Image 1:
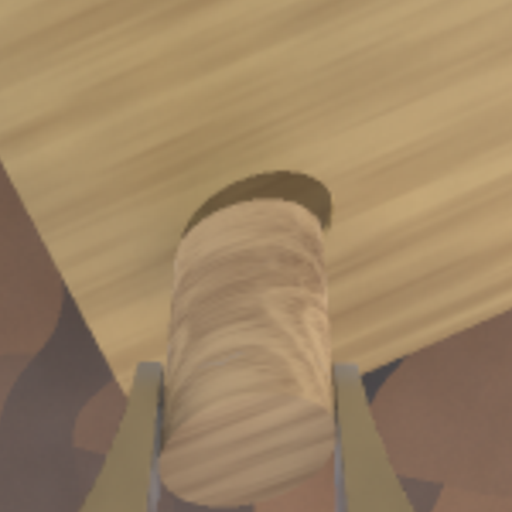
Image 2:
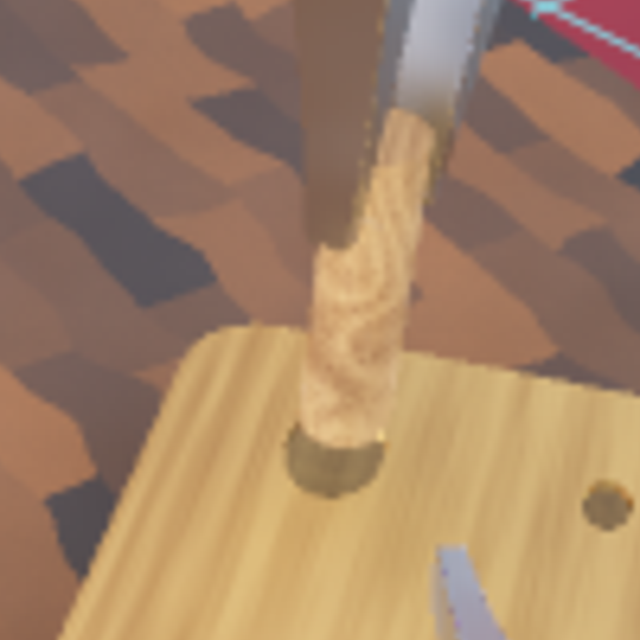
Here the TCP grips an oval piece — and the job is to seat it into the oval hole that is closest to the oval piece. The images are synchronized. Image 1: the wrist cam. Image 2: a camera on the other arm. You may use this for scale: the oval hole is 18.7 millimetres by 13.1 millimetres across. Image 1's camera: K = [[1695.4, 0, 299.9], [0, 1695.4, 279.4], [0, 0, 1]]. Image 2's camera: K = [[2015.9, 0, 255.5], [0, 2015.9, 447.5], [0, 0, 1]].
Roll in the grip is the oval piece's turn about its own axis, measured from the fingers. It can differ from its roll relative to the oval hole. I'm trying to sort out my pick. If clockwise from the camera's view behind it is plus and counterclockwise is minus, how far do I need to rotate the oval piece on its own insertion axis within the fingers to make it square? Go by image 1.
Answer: 24°
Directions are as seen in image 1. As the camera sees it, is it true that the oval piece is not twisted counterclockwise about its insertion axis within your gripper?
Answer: No
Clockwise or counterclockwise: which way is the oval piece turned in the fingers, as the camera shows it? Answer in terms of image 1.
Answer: counterclockwise
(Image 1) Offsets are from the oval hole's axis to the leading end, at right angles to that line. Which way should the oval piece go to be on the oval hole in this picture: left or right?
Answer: right
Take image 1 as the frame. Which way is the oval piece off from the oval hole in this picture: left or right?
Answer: left
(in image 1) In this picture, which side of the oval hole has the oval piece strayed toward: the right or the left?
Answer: It has strayed toward the left.
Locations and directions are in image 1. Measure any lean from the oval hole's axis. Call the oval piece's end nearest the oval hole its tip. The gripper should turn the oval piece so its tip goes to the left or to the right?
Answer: So the tip goes to the left.
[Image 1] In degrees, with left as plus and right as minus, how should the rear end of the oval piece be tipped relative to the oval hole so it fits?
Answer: -10°
